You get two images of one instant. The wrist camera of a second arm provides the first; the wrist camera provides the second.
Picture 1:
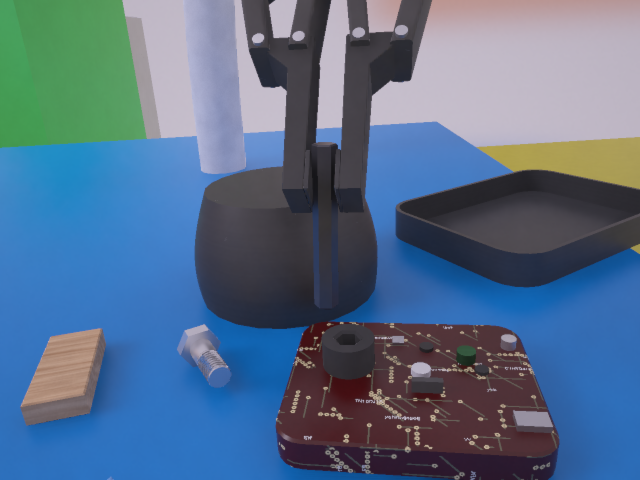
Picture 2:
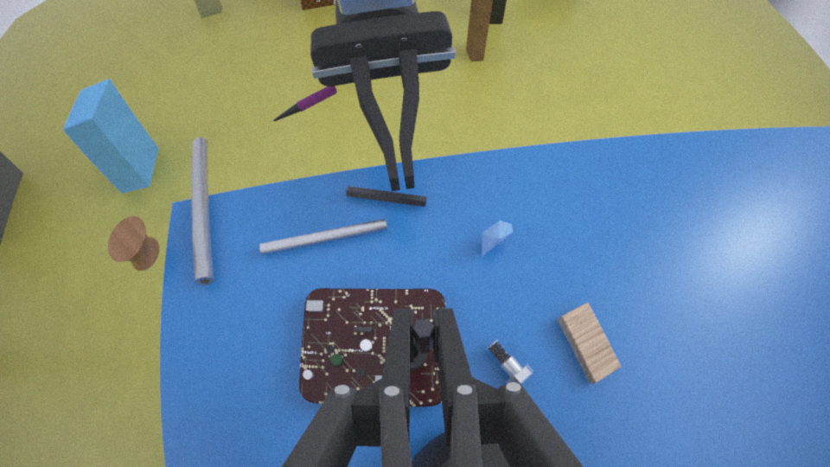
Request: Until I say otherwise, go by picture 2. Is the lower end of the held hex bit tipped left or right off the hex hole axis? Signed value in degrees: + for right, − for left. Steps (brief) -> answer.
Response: Lower end at (424, 346)
50 mm back along its center line: (423, 331)
If it were straight, that would be at (427, 325)
The difference has a component of 3.9 px left
At about 2.38 px/mm, that's 3.9 / 2.38 = 1.6 mm
Its top leans asin(1.6 / 50) = 2° that way, so its lower end points right
Answer: 2

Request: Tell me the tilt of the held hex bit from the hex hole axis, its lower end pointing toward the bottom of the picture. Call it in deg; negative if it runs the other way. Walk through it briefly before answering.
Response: Lower end at (424, 346)
50 mm back along its center line: (423, 331)
If it were straight, that would be at (427, 325)
The difference has a component of 6.3 px toward the bottom of the picture
At about 2.3 px/mm, that's 6.3 / 2.3 = 2.7 mm
Its top leans asin(2.7 / 50) = 3° that way, so its lower end points toward the top of the picture
Answer: -3

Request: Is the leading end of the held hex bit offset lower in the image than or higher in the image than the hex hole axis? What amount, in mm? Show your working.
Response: Lower end at (424, 346), hex hole at (410, 351)
Gap along the axis ≈ 13.8 mm
Pushed straight in, it lands at (423, 350)
Its miss has a component of 0.4 px toward the top of the picture
Scale that way ≈ 1.69 px/mm
Offset = 0.4 / 1.69 = 0.2 mm
Answer: 0.2 mm higher

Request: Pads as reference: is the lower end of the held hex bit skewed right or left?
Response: Right
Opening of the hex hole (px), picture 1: (347, 337)
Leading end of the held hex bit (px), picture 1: (326, 305)
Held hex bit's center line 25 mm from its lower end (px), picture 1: (325, 241)
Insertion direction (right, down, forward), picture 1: [0.05, 0.93, 0.37]
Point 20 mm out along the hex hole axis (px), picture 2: (410, 344)
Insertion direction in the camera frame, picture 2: [0.01, 0.47, 0.88]
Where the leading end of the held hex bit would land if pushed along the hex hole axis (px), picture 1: (328, 337)
